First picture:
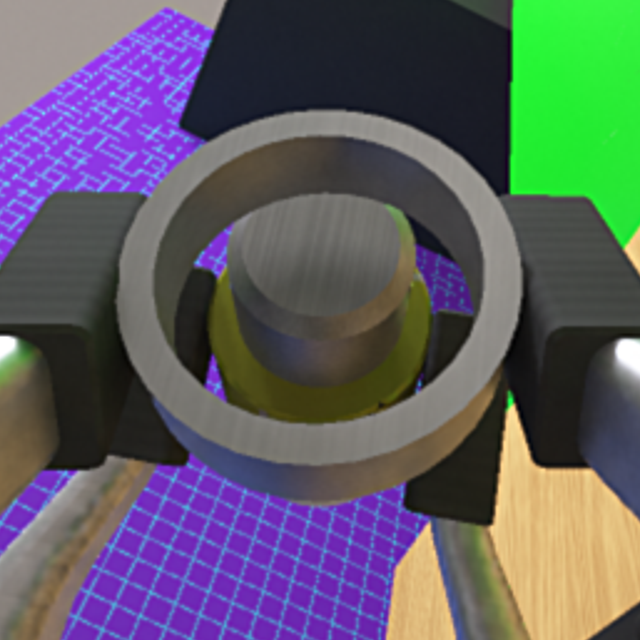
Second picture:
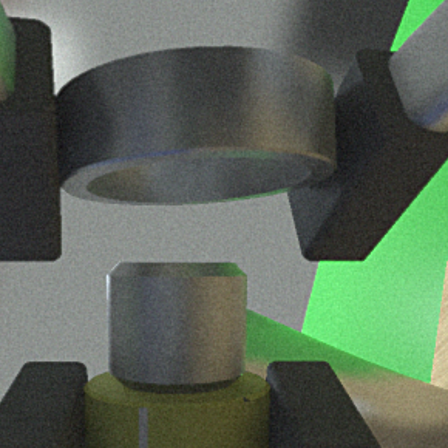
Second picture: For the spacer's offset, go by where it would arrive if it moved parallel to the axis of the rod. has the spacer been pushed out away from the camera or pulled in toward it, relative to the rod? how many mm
pulled in toward the camera, 13 mm

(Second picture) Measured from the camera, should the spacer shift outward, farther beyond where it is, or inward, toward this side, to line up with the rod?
Outward

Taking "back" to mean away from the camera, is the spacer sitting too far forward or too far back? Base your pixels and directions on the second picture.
too far forward

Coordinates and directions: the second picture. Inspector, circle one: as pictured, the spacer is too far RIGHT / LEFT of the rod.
Right

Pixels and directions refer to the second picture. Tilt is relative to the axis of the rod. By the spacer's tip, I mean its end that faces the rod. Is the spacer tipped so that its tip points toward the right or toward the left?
Its tip points toward the right.

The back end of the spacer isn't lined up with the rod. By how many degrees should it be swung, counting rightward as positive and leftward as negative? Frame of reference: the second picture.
+3°

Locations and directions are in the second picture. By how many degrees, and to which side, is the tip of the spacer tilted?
3° to the right

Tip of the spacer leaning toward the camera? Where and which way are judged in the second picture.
Yes
